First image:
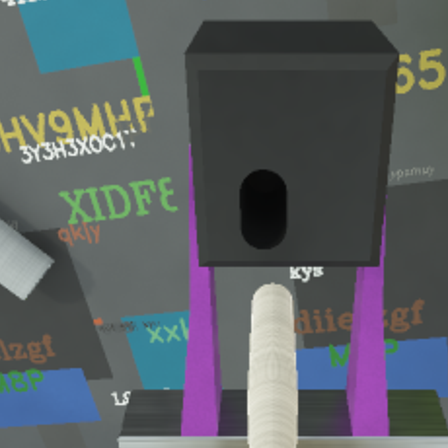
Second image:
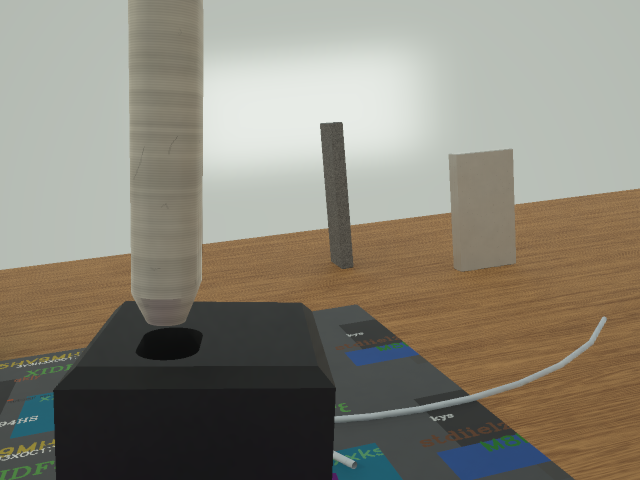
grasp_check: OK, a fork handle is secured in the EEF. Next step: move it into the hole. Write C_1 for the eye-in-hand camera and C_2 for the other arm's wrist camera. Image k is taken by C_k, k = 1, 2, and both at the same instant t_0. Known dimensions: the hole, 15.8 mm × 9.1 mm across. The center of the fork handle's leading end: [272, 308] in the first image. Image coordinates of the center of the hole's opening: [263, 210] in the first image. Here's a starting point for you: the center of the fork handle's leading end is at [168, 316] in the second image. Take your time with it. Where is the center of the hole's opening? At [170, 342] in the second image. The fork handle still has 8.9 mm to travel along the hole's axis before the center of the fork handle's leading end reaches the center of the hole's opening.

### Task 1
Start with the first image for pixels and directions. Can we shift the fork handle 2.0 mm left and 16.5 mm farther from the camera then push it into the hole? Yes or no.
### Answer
No. That move goes the wrong way. Move the fork handle 2.0 mm left and 16.5 mm closer to the camera. Then guide it straight in.
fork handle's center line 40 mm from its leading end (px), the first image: [272, 429]
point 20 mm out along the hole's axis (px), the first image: [262, 251]
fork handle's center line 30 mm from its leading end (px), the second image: [167, 71]
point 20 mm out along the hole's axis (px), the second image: [170, 211]
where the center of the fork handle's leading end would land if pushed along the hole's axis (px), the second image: [168, 383]
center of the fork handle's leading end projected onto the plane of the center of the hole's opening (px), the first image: [272, 289]
